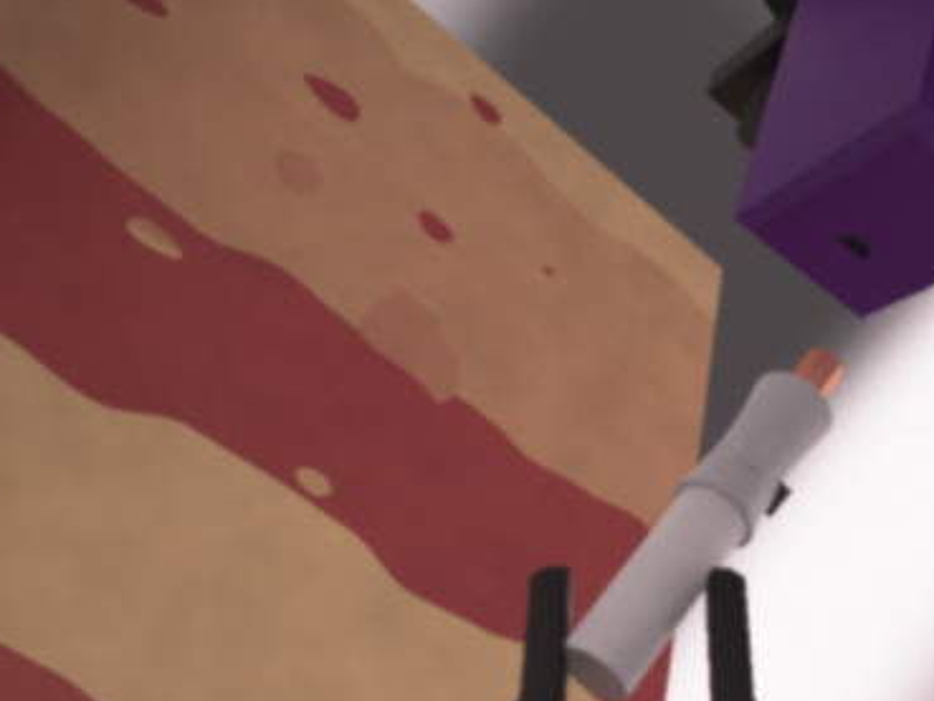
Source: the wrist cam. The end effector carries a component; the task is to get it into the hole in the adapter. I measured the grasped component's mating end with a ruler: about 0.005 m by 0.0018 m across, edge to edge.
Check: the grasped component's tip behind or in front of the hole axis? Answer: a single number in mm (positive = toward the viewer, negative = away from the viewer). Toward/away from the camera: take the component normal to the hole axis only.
-0.6
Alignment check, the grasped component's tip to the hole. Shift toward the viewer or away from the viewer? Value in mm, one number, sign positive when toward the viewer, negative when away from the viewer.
0.6
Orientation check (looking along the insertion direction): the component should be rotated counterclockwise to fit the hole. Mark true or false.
False
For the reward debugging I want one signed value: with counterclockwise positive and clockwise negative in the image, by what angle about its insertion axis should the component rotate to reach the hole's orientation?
-21°
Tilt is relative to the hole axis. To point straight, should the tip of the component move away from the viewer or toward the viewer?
toward
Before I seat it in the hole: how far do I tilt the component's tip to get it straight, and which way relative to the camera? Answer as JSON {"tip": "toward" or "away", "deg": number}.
{"tip": "toward", "deg": 12}
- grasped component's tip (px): (830, 358)
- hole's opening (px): (856, 246)
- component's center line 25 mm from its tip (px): (730, 491)
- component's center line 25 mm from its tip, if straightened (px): (785, 536)
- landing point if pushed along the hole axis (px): (857, 249)
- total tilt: 21°
